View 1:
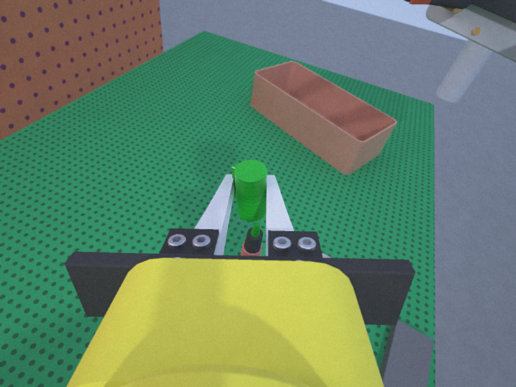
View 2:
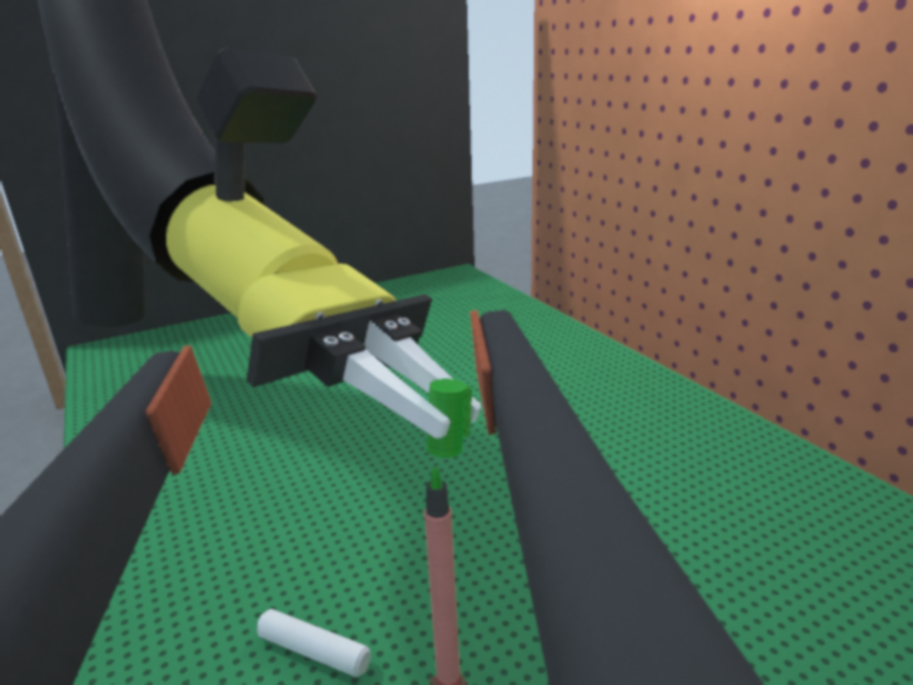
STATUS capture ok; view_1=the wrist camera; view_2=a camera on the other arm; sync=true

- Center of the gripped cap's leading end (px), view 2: [444, 449]
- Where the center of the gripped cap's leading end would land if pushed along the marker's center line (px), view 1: [249, 220]
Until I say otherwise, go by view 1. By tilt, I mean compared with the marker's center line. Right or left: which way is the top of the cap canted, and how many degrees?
Left, 8 degrees
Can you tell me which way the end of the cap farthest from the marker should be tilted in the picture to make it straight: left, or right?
Right
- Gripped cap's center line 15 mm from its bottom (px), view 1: [251, 191]
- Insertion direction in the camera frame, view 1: [-0.14, 0.68, 0.72]
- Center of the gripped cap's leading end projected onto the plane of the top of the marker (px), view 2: [445, 465]
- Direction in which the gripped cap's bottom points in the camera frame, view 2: [-0.05, 0.94, 0.32]
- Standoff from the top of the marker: 8.2 mm
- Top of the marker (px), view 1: [257, 224]
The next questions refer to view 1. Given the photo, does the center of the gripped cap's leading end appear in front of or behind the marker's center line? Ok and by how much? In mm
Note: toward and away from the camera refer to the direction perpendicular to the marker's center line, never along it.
Behind, 1.4 mm
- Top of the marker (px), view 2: [435, 469]
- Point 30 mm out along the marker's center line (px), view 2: [431, 406]
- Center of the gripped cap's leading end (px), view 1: [251, 210]
